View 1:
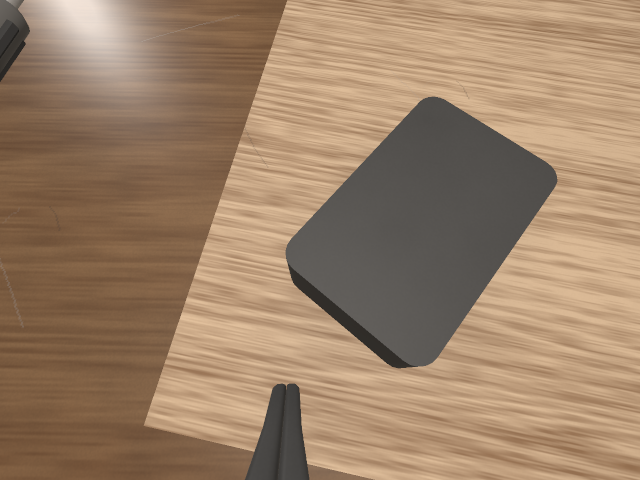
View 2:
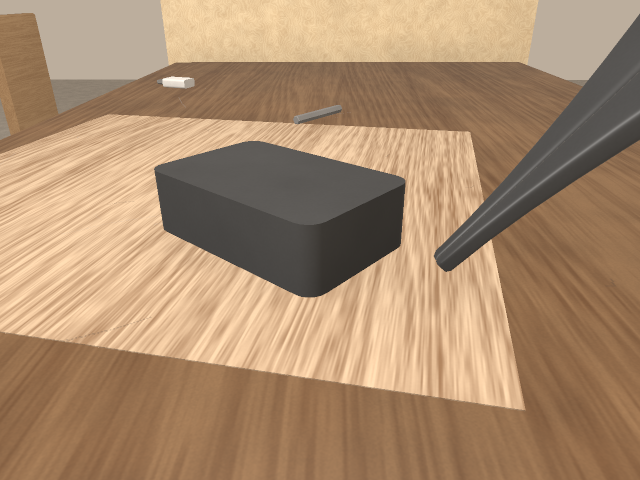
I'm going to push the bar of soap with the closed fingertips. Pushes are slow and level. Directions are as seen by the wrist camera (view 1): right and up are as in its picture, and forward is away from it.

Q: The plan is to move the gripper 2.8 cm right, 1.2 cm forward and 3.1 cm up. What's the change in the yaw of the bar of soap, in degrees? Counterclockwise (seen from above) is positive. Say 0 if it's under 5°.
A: 0
